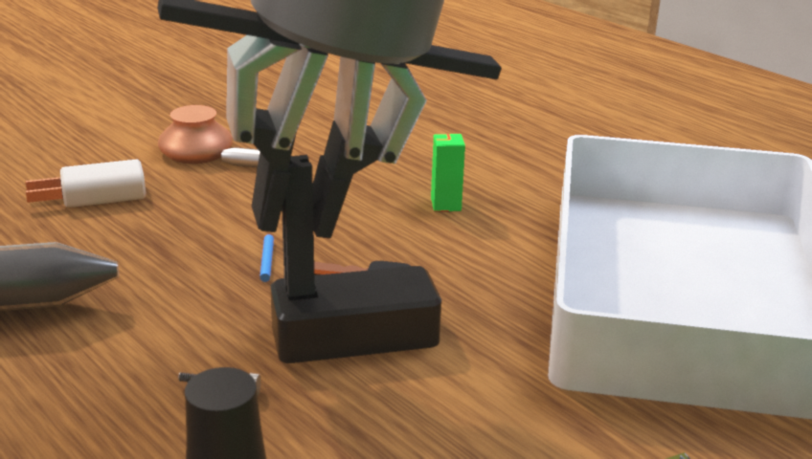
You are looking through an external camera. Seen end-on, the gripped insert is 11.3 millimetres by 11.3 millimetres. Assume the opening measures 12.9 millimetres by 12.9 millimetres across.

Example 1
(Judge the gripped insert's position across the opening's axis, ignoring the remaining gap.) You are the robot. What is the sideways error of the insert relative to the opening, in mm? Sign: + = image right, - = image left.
-0.9 mm

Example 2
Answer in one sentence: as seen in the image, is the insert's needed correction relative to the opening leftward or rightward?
Its needed correction is rightward.

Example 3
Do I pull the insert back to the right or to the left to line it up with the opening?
right
